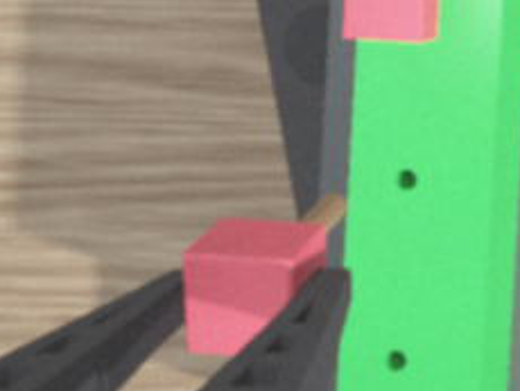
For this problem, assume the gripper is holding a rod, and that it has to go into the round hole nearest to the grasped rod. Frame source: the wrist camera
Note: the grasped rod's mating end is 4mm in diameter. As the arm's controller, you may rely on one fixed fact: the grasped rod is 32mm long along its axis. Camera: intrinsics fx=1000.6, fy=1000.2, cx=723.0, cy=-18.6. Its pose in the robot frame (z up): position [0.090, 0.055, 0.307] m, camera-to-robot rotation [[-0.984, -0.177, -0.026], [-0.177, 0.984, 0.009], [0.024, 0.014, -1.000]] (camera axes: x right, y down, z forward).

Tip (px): [334, 205]

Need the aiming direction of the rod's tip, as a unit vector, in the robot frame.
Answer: [0.00, -0.19, -0.98]

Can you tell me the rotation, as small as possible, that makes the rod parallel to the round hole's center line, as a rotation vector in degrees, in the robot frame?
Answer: [11, 0, 0]

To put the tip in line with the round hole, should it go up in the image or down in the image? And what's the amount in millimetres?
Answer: Down, 4.2 mm

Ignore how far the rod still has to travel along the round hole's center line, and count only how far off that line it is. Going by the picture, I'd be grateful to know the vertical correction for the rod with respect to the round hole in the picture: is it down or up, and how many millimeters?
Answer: Down, 4.2 mm
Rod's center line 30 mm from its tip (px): [244, 300]

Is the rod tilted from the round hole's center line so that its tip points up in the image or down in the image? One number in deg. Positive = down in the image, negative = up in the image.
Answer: -11

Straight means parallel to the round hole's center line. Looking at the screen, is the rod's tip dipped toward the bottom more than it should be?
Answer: No
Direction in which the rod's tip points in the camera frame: [0.01, -0.20, 0.98]
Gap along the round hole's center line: 39.2 mm
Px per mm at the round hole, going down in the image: 5.0
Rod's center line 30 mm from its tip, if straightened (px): [250, 260]

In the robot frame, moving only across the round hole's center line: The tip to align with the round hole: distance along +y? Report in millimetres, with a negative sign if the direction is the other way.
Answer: 4.2
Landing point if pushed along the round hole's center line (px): [406, 158]
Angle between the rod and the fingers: 3°
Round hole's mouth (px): [406, 179]
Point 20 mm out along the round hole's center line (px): [373, 203]
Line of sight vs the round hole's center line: 20°

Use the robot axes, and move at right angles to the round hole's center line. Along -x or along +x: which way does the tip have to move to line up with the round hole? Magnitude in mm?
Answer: -x, 0.7 mm
